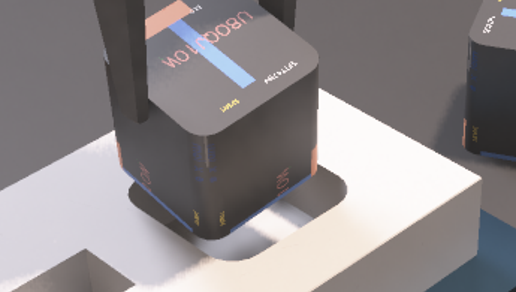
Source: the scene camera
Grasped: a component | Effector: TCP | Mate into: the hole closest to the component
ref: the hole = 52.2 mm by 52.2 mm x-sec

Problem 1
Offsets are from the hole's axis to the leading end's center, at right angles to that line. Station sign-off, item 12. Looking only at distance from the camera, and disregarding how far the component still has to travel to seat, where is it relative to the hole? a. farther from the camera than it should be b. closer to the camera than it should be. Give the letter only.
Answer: a
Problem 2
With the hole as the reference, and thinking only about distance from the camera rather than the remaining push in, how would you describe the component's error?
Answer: Further from the camera than the target
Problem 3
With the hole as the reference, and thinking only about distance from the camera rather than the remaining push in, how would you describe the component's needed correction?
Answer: Closer to the camera
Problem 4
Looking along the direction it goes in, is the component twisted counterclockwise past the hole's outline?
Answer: No.
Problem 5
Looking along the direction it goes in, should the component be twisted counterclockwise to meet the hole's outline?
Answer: Yes.
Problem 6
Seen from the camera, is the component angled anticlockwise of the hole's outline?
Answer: No
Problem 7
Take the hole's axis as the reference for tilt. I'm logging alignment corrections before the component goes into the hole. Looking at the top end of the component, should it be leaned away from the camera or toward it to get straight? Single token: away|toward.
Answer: away
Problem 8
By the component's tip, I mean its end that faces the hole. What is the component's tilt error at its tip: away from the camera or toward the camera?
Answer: The tip is off by 12.6° away from the camera.
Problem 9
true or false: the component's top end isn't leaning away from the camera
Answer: true
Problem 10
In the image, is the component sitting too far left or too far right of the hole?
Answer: Left
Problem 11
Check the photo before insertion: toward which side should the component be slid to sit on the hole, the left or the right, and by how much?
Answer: The right, 5.2 mm
